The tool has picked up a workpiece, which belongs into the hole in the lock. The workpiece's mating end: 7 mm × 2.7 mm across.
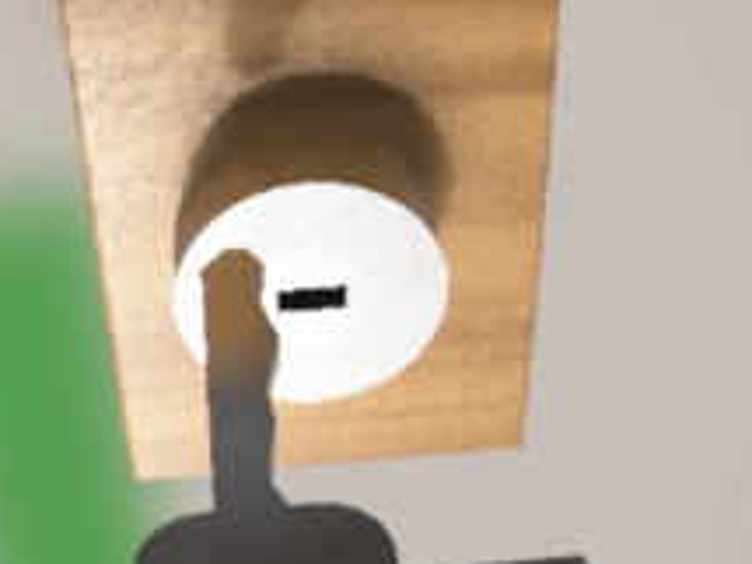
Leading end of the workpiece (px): (236,258)
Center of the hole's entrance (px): (312,298)
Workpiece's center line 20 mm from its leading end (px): (249,401)
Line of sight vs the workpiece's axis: 37 degrees

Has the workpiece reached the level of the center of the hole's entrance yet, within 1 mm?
No
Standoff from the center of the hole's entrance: 7.1 mm
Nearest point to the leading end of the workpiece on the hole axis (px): (318,342)
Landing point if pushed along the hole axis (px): (233,215)

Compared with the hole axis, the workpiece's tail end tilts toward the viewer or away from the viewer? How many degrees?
0 degrees

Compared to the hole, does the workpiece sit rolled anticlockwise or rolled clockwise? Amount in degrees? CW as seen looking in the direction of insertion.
0 degrees

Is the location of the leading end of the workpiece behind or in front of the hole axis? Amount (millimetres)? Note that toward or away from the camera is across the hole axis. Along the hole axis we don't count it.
In front, 11.5 mm

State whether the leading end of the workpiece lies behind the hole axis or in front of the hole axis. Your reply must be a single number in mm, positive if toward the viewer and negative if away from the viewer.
11.5

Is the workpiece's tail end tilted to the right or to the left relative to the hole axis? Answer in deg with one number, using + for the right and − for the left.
0
